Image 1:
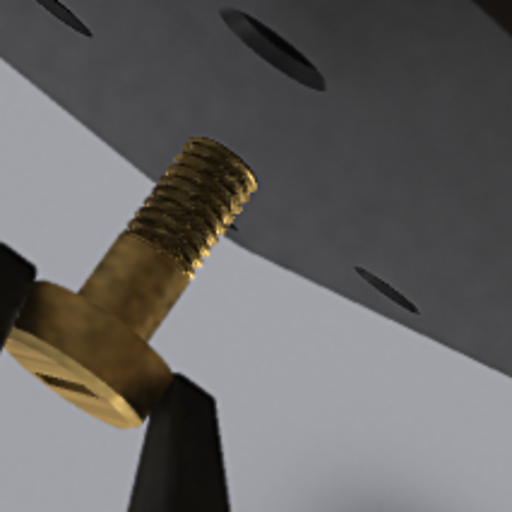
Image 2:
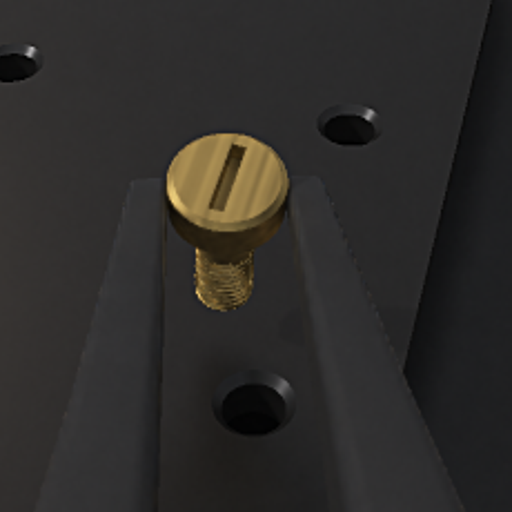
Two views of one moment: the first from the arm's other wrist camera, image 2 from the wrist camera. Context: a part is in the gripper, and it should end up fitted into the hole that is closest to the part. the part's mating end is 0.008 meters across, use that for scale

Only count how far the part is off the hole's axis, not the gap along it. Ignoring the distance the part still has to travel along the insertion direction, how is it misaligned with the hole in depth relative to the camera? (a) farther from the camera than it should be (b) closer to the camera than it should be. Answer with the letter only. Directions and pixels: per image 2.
a
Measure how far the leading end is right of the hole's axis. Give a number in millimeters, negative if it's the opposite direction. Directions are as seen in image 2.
-4.4
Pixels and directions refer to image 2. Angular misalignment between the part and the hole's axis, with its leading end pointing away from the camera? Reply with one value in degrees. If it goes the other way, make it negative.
12
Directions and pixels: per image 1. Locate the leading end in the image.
(223, 162)
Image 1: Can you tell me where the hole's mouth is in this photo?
(272, 49)
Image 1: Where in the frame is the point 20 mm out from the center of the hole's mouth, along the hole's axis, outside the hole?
(131, 239)
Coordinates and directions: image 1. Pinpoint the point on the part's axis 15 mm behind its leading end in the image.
(132, 290)
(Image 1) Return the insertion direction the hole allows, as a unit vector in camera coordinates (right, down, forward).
[0.59, -0.80, 0.07]
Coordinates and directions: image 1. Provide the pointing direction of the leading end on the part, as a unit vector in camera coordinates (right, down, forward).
[0.54, -0.79, 0.28]
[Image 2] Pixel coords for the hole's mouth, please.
(254, 402)
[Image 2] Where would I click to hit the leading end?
(224, 287)
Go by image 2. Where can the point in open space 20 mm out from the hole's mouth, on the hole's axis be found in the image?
(257, 297)
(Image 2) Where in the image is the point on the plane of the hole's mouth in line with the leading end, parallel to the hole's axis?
(223, 329)
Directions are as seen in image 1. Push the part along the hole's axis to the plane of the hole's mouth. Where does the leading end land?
(276, 90)
